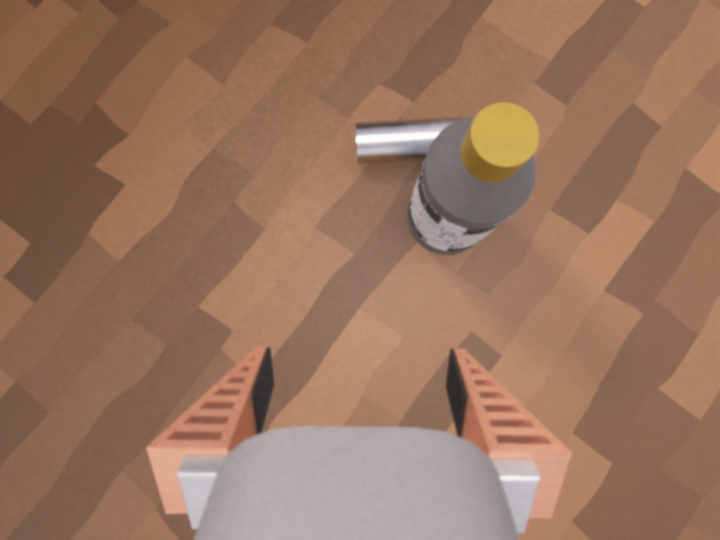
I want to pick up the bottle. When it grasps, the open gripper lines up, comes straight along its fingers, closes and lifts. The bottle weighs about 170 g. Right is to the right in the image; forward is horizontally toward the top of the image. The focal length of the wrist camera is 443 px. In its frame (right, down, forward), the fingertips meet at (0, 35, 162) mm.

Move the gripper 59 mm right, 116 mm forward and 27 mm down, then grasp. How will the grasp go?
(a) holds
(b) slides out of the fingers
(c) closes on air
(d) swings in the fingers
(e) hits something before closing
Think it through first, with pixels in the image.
Open fingertips: (417, 105) and (556, 106)
Their height above the table: 107 mm
Way in: clear.
The fingers overlap it by 31 mm from their tips.
Width at the pads: 26 mm
Once gripped, the pads press on it about 10° from head-on.
Weight: about 170 g
Center of mass: (464, 191)
The pads can hold that.
Answer: a

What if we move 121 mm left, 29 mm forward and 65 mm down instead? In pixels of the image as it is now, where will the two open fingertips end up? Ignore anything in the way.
(66, 301) and (189, 302)

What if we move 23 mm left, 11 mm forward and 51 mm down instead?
(247, 335) and (379, 337)
